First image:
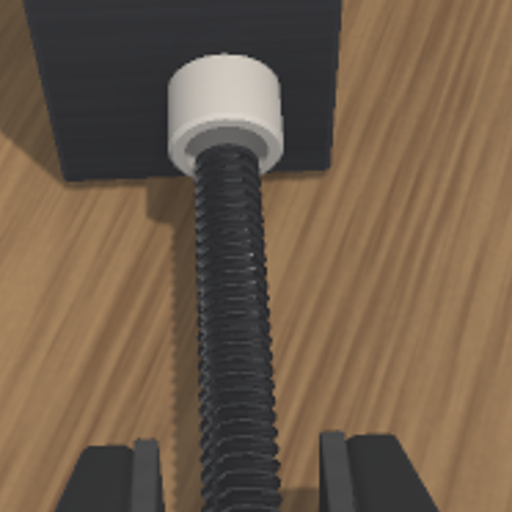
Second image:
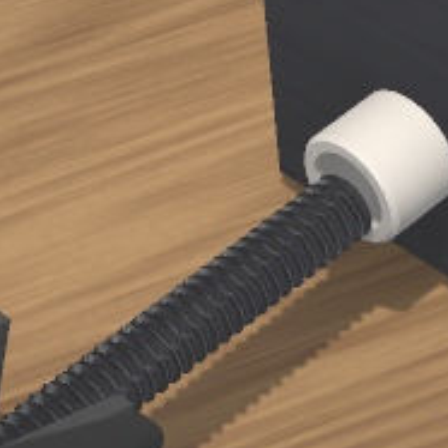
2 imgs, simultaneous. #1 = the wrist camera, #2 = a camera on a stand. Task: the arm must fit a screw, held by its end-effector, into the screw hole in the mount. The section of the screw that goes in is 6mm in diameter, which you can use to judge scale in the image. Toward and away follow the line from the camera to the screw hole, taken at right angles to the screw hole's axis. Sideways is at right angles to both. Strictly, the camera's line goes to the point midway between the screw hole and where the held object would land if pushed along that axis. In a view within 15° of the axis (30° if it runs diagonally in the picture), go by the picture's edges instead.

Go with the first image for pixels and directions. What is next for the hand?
Shift the screw 1.2 mm closer to the camera. Then guide it straight in.
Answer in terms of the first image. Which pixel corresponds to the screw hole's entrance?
[226, 152]
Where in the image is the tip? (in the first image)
[226, 162]
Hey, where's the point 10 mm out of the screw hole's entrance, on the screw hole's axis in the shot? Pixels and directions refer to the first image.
[230, 248]
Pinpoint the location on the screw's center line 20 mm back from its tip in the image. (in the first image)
[235, 367]
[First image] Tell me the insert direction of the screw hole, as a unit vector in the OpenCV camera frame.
[-0.03, -0.78, 0.63]
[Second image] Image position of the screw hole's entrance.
[347, 191]
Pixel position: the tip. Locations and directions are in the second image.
[347, 203]
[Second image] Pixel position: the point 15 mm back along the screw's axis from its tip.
[206, 310]
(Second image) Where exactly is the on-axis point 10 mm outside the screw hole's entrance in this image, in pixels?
[255, 262]
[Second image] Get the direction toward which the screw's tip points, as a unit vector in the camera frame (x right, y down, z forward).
[0.59, -0.46, 0.66]
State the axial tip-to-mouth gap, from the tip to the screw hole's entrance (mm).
0.1
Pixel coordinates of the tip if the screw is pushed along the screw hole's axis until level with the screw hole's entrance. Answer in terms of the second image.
[348, 202]
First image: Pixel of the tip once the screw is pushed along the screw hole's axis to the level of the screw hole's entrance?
[226, 160]
